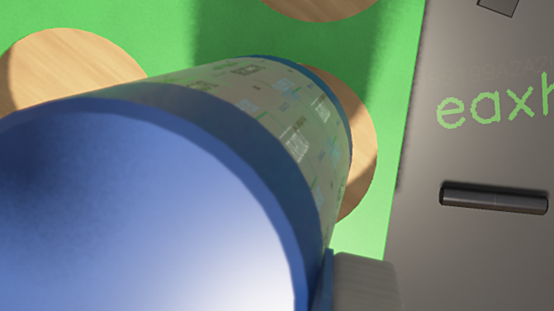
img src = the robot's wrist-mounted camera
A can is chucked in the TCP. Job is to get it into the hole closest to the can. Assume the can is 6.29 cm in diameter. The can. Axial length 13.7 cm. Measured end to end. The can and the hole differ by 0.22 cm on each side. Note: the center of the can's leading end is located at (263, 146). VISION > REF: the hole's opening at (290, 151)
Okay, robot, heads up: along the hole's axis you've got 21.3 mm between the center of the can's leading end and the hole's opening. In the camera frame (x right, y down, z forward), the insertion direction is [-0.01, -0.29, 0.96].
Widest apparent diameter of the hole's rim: 177 px
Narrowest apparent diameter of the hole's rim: 170 px
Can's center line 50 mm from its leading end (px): (231, 177)
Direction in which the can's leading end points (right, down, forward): [0.02, -0.28, 0.96]
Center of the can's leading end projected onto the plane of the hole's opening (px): (271, 136)
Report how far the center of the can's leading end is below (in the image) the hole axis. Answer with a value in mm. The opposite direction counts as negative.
-6
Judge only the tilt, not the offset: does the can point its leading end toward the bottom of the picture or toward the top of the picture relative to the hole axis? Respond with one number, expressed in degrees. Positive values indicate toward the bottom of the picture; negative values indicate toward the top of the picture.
0.1
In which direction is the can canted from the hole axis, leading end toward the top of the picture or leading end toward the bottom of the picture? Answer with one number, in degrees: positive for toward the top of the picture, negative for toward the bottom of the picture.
-0.1
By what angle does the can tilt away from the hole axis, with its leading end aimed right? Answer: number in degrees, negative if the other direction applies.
2.2
